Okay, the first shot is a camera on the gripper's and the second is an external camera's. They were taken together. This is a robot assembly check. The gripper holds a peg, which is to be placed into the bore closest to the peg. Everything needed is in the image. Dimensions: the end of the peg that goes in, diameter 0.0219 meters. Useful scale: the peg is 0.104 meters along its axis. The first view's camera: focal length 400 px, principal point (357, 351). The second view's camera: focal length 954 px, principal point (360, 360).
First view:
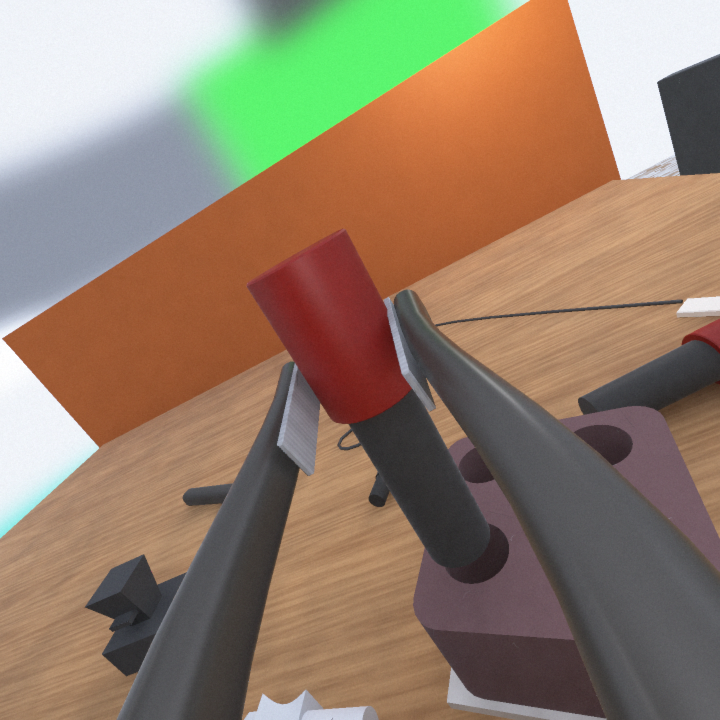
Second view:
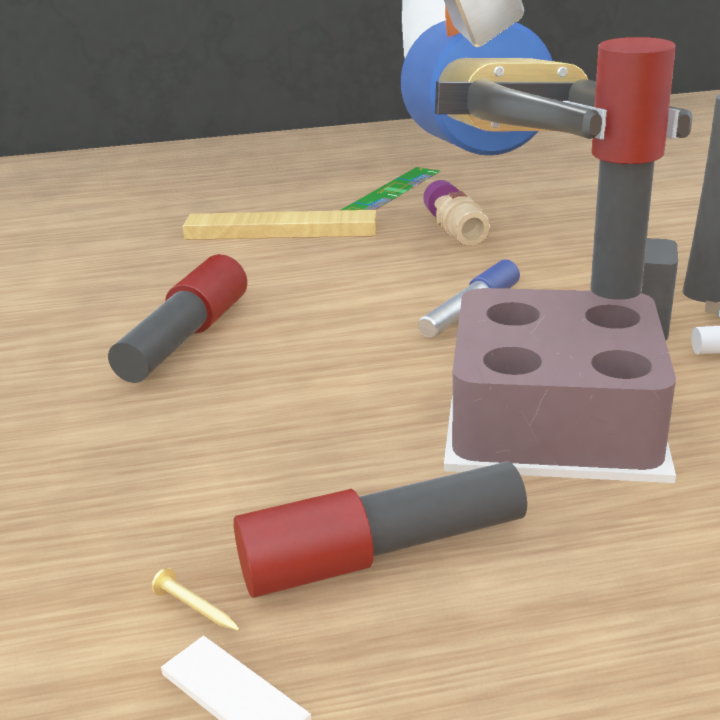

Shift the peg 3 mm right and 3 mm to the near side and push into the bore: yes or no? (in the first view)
No. That move goes the wrong way. Move the peg 3 mm right and 3 mm to the far side. Then guide it straight in.
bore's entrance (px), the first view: (474, 551)
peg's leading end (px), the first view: (457, 537)
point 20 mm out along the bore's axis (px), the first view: (451, 510)
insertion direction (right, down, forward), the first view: [0.48, 0.82, 0.30]
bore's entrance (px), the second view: (612, 316)
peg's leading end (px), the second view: (615, 289)
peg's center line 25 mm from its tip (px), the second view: (620, 235)
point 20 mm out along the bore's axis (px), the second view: (616, 274)
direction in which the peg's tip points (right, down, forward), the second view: [0.05, 0.88, 0.48]
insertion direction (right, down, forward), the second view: [0.04, 0.88, 0.48]
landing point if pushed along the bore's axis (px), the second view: (613, 312)
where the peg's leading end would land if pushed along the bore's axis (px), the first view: (471, 560)
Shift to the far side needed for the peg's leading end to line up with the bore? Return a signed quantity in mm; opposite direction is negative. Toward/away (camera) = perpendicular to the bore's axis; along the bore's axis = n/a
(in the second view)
-4
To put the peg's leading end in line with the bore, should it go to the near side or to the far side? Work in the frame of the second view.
near side
